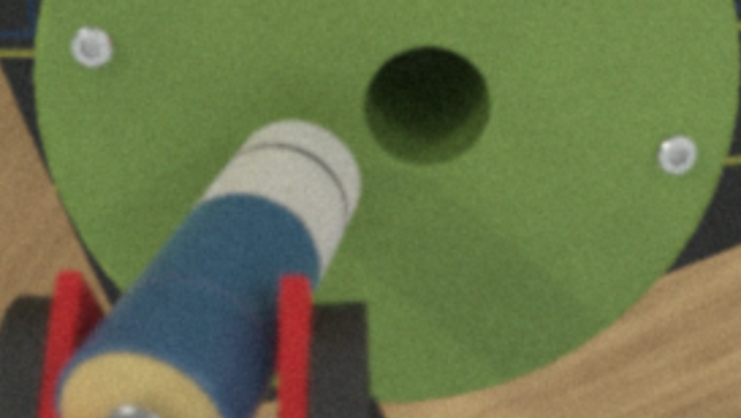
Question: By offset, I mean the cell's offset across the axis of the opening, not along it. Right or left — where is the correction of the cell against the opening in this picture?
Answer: Right

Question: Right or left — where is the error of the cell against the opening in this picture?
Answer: Left

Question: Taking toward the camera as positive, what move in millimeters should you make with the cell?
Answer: 5.6 mm

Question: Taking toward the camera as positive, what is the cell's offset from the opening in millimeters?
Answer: -5.6 mm

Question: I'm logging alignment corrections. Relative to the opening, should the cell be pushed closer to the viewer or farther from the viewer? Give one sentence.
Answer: It should be pushed closer to the viewer.

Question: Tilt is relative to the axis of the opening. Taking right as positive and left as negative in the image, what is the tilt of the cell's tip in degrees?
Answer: 10°

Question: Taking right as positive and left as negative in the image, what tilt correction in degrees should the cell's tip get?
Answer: -10°
